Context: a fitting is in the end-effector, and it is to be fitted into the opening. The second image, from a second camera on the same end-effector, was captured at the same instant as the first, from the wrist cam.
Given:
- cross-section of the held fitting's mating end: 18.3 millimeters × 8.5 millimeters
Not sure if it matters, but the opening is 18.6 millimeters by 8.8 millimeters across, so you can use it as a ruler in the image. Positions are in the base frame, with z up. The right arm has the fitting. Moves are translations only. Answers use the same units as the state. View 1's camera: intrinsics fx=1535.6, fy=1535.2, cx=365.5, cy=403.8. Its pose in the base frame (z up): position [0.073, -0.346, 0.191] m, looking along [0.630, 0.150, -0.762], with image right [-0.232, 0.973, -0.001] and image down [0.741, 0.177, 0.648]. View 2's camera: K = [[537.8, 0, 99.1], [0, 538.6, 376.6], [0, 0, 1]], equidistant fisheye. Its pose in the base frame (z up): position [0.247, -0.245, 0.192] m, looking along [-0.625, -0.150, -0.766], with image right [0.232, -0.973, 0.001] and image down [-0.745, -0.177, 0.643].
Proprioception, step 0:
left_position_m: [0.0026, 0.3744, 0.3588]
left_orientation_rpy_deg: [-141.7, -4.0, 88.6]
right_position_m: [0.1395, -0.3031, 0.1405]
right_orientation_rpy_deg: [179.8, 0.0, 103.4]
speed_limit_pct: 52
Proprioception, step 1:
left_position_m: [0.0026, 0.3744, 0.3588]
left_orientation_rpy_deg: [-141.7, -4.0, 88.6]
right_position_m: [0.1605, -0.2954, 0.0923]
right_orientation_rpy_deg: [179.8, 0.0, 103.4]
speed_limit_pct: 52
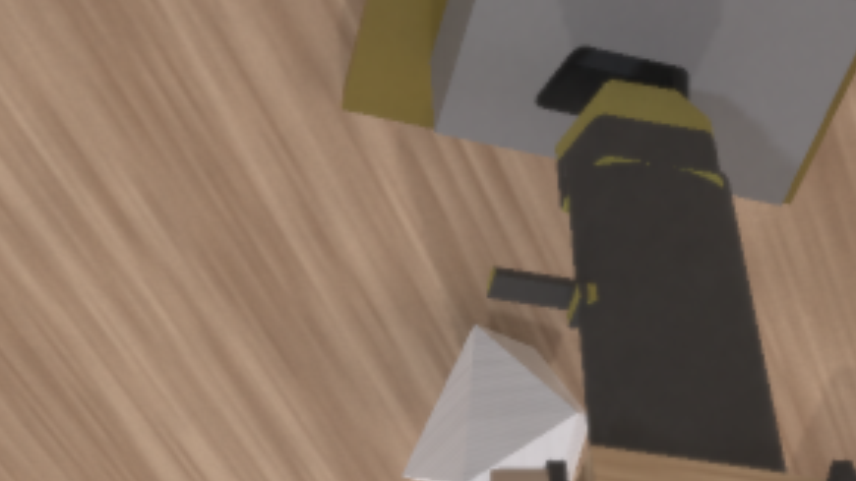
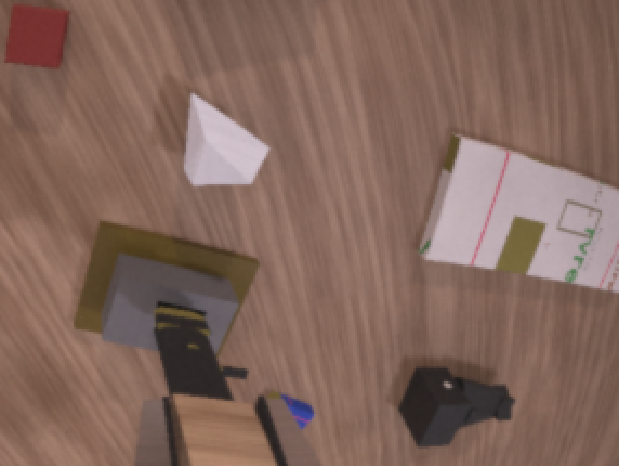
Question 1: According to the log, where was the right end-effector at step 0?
[0.1395, -0.3031, 0.1405]
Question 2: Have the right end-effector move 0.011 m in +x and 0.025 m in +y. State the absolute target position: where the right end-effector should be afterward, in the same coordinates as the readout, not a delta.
[0.1715, -0.2704, 0.0923]
